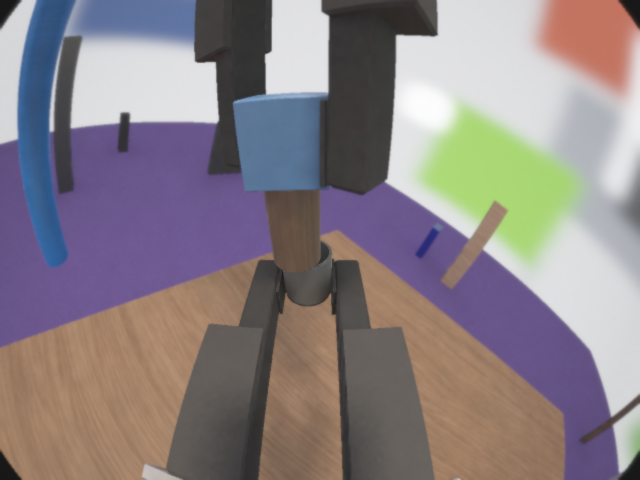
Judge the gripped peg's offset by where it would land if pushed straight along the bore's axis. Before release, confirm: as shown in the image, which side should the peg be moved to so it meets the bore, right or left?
Right
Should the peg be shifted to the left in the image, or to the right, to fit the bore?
It should be shifted to the right.
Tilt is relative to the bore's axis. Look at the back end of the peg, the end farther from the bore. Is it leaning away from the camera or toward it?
Toward it
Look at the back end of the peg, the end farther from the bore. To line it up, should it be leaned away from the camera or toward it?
Away
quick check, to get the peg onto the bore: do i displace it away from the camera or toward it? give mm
away from the camera, 6 mm
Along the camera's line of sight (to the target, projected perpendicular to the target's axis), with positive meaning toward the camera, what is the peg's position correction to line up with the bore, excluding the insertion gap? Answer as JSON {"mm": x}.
{"mm": -6}
